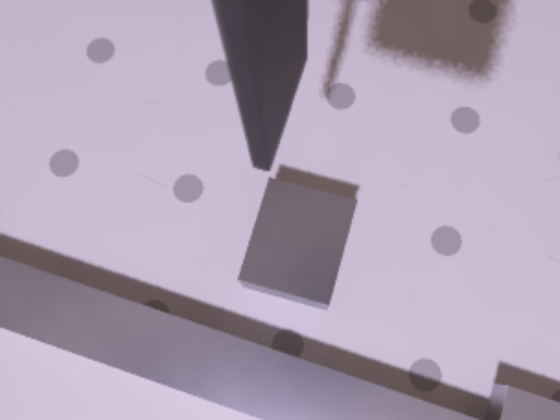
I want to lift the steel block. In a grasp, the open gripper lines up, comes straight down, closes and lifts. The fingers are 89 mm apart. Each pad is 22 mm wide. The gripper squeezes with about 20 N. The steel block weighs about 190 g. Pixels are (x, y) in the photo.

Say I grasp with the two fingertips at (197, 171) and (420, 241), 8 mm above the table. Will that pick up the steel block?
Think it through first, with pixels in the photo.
Way in: clear.
The fingers overlap it by 12 mm from their tips.
Width at the pads: 33 mm
Once gripped, the pads press on it head-on.
Weight: about 190 g
Center of mass: (298, 245), 14 mm horizontally from the middle of where it's gripped
The pads can hold that.
Answer: Yes
